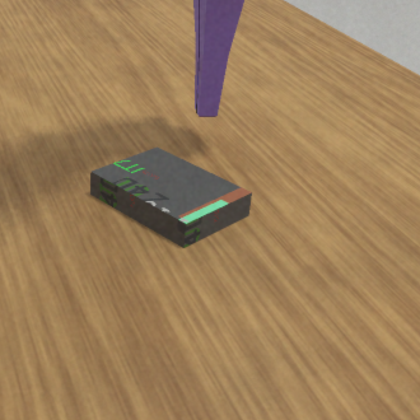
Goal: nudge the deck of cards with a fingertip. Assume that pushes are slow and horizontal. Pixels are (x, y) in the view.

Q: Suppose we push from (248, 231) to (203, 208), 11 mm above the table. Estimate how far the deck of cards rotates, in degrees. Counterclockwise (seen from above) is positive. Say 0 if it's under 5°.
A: 0
